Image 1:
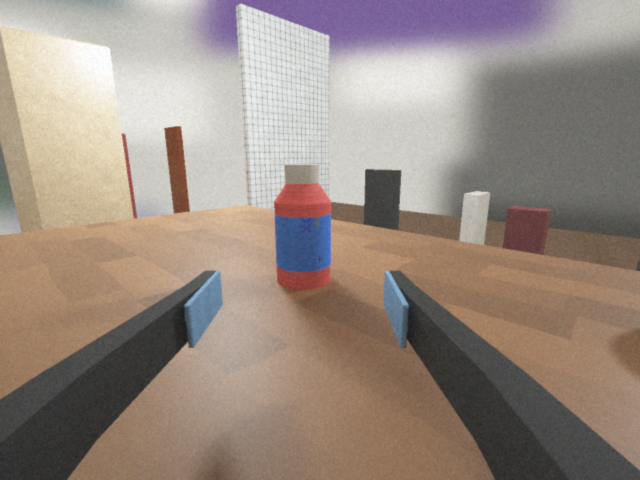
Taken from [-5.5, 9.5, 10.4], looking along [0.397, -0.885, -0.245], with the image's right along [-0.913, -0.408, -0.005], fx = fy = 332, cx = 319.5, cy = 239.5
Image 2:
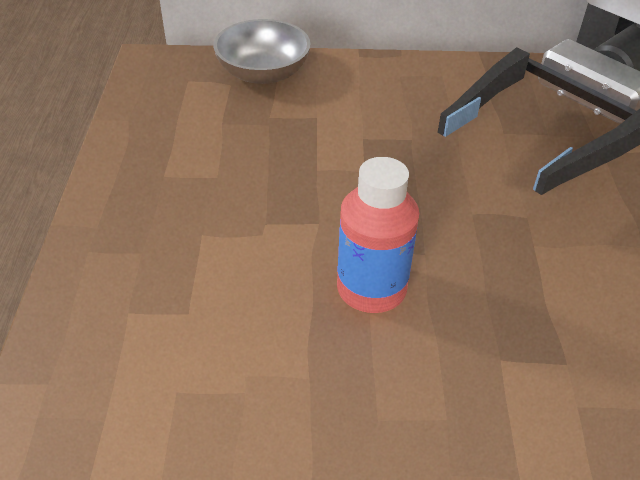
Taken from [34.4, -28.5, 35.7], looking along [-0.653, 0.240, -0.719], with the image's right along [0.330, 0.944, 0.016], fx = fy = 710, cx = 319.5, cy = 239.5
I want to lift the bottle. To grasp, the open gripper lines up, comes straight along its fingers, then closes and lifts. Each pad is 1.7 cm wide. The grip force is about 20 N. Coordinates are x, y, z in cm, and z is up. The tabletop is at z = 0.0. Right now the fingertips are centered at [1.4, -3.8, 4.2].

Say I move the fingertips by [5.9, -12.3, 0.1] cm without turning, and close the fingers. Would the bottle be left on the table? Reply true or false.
false

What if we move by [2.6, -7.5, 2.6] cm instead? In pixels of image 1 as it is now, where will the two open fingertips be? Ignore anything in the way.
[261, 209] and [374, 208]

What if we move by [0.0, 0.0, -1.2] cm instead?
[223, 309] and [382, 309]

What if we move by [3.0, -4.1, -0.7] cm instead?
[228, 267] and [351, 267]

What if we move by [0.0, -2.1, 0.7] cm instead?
[247, 260] and [393, 260]
